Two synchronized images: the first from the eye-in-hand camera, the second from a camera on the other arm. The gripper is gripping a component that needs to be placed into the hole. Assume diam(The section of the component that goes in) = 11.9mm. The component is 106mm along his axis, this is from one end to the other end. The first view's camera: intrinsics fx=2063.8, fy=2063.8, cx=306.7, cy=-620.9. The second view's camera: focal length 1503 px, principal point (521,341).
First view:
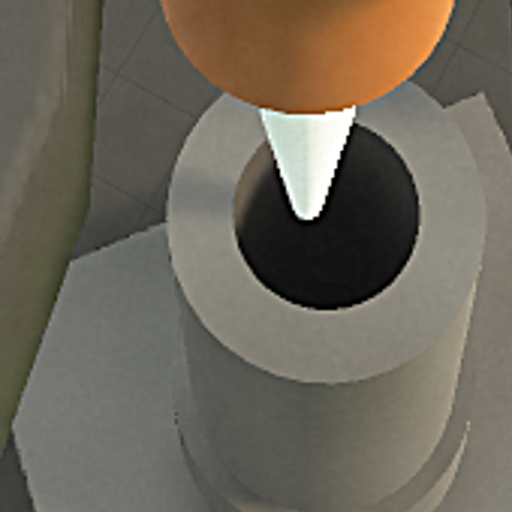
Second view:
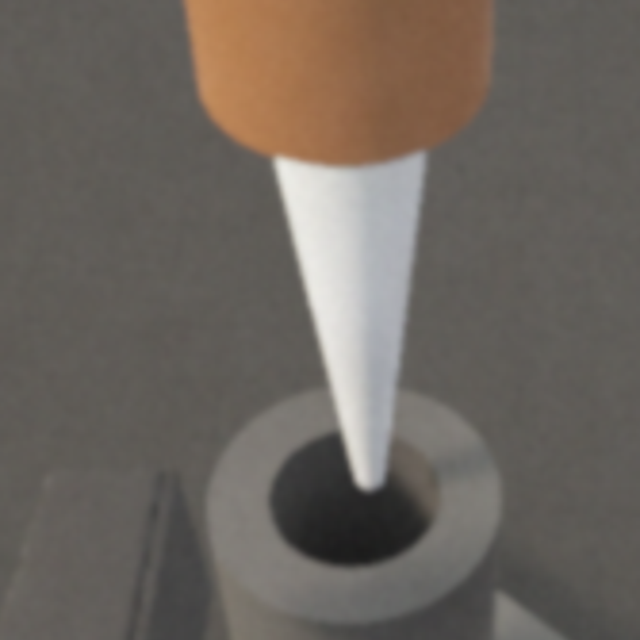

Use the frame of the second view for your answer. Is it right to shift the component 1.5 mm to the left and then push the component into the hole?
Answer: Yes. It's already straight, so go ahead.
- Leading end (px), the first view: (307,204)
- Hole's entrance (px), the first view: (326,211)
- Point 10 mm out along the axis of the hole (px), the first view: (327,169)
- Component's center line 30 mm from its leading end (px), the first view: (307,62)
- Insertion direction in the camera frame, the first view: [0.00, 0.64, 0.76]
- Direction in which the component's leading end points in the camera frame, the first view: [0.00, 0.64, 0.76]
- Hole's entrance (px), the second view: (355,495)
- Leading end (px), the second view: (370,477)
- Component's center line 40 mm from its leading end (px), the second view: (349,139)
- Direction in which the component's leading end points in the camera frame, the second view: [-0.04, 0.67, 0.75]
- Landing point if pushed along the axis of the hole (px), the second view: (370,489)
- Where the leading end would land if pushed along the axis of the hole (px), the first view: (307,211)

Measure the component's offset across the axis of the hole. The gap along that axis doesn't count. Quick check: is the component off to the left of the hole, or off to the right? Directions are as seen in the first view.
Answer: It's off to the left.

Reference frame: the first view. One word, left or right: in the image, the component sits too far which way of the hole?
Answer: left

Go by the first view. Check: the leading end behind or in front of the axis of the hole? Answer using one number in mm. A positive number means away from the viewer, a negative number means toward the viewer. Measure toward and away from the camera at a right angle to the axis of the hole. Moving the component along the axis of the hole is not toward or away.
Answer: -0.1

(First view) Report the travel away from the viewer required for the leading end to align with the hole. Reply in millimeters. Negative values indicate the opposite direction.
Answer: +0.1
